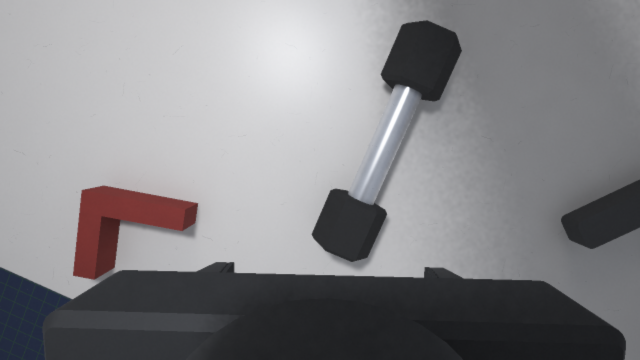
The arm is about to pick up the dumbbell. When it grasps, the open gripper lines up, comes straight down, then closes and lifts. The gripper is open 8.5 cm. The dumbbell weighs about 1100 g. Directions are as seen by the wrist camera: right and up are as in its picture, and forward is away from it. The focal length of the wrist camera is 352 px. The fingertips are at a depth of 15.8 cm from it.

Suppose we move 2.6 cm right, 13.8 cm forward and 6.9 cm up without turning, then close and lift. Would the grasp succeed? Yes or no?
No

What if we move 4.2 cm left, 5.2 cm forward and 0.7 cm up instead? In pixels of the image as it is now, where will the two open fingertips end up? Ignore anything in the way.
[186, 234] and [327, 237]

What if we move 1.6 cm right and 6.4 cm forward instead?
[283, 242] and [418, 245]

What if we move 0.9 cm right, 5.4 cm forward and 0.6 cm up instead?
[271, 236] and [412, 239]

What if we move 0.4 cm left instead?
[225, 267] and [414, 272]
